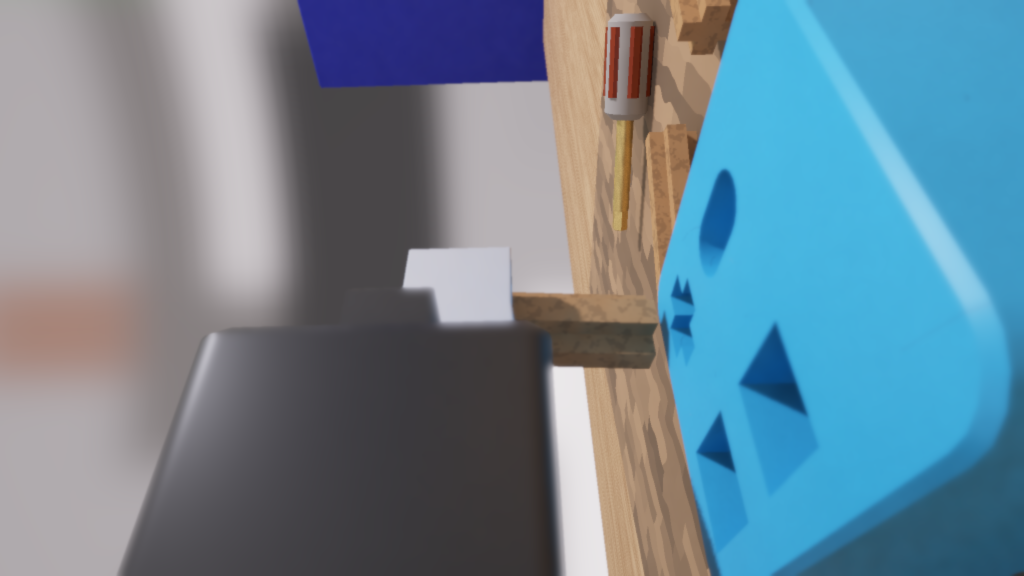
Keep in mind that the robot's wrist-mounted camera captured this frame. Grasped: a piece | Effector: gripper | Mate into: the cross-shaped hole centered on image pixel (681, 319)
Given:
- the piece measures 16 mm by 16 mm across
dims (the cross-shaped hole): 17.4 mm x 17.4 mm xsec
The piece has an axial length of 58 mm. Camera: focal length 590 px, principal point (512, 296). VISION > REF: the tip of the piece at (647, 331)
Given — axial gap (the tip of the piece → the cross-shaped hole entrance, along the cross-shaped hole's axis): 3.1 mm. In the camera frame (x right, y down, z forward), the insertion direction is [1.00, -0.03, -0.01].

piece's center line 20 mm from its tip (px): (560, 329)
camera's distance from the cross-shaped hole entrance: 12.2 cm
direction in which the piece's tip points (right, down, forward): [1.00, 0.03, 0.06]
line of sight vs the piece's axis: 74°
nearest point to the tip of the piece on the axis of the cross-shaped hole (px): (666, 320)
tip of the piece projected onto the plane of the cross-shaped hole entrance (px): (660, 331)
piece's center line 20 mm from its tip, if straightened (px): (559, 333)
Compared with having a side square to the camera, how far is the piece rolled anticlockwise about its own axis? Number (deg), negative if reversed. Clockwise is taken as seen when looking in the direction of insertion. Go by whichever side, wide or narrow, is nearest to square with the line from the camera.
34
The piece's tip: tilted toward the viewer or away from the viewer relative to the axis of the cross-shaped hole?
away
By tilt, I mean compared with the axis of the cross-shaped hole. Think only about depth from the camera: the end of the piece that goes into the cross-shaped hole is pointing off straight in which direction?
Away from the camera
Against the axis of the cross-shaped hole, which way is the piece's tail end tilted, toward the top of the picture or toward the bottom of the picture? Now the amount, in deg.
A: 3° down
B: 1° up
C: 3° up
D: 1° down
C
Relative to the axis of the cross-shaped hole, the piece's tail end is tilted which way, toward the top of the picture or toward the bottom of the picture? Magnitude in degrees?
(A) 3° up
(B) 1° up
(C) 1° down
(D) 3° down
A
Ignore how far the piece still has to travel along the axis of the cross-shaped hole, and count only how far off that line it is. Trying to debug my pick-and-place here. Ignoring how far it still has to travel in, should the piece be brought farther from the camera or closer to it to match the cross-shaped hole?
Closer
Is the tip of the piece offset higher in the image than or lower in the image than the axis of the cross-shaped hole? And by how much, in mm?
lower, 2.3 mm
